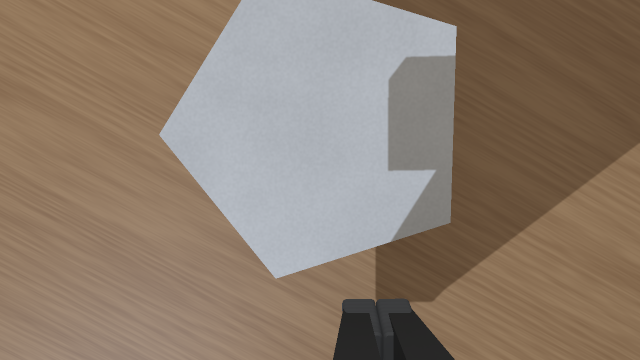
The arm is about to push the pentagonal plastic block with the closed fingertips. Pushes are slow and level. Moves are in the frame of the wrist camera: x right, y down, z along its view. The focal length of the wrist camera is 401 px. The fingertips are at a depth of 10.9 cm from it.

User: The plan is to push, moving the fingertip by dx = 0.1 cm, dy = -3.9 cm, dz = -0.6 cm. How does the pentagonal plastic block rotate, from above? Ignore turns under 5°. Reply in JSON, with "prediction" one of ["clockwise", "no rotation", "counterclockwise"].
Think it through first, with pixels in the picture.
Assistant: The push goes from (375, 334) to (384, 191).
In the picture, it goes mostly up.
The center of mass is at (321, 128).
The push's line passes right of the center of mass.
Pushing up, right of the center of mass, turns it counterclockwise.
Answer: {"prediction": "counterclockwise"}

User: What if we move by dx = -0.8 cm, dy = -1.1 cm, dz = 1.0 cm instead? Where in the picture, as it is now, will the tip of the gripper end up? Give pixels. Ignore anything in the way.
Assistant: (342, 283)

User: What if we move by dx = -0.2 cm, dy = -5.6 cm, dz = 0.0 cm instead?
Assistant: (366, 128)
